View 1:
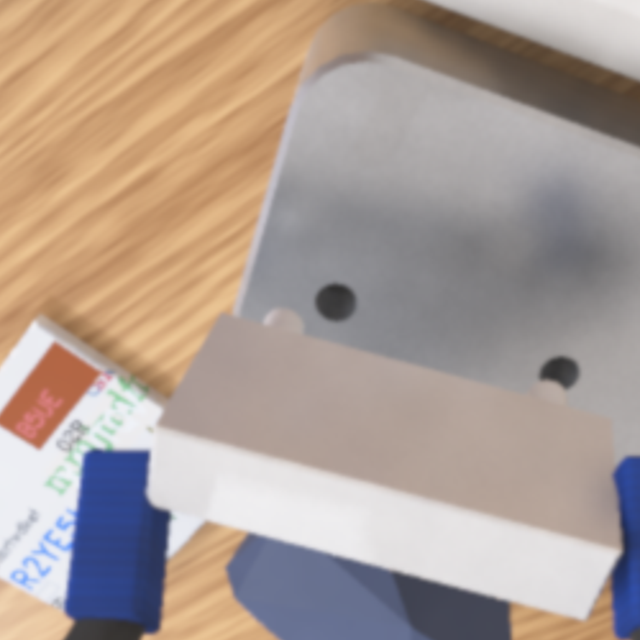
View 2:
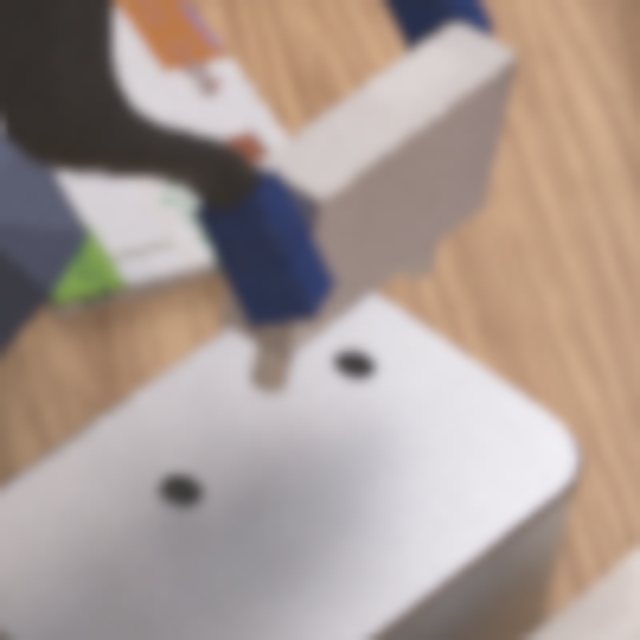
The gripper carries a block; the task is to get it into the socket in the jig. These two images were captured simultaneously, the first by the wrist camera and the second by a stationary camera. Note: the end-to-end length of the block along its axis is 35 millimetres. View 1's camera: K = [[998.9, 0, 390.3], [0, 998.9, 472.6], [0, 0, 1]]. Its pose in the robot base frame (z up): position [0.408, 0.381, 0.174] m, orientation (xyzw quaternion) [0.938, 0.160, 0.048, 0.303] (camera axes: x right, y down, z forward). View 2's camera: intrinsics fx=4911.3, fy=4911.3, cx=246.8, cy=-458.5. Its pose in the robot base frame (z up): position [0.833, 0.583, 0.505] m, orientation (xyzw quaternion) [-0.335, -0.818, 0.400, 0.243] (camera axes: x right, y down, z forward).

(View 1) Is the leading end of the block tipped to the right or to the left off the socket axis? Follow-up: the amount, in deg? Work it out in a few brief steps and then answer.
Leading end at (416, 359)
30 mm back along its center line: (384, 499)
If it were straight, that would be at (420, 498)
The difference has a component of 36.0 px to the left
At about 9.4 px/mm, that's 36.0 / 9.4 = 3.8 mm
Its rear end leans asin(3.8 / 30) = 7° that way, so its leading end points to the right
Final answer: Right, 7 degrees
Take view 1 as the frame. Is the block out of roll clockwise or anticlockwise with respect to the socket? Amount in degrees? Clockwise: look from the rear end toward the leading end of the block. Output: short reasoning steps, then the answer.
Across its leading end, its midline runs from (267, 319) to (564, 400)
Matched to the socket, that would run from (270, 304) to (558, 413)
So it's rolled about 6° anticlockwise
Final answer: Anticlockwise, 6 degrees
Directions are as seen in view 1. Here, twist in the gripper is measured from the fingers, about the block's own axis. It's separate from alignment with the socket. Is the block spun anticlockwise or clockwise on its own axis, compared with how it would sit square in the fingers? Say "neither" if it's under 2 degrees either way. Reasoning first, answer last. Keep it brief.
Across its leading end, its midline runs from (267, 319) to (564, 400)
Square in the fingers, that would run from (265, 348) to (572, 371)
So it's rolled about 12° clockwise
Final answer: Clockwise
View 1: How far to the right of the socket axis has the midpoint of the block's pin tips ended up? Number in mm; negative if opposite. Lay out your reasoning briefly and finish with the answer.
Leading end at (416, 359), socket at (450, 339)
Gap along the axis ≈ 16.6 mm
Pushed straight in, it lands at (414, 303)
Its miss has a component of 33.3 px to the left
Scale that way ≈ 6.87 px/mm
Offset = 33.3 / 6.87 = 4.8 mm
Final answer: -4.8
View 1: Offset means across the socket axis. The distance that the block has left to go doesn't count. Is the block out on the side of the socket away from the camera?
No
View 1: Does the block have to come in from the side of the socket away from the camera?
No
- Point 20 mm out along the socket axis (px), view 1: (456, 411)
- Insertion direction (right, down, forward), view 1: [0.01, -0.58, 0.81]
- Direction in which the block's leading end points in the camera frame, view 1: [0.13, -0.59, 0.80]
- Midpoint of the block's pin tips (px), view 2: (342, 326)
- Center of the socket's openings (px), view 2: (269, 426)
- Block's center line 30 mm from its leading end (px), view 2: (383, 139)
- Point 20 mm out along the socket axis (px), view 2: (289, 316)
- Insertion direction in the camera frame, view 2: [-0.13, 0.82, 0.56]
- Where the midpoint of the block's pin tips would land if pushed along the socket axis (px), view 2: (324, 416)
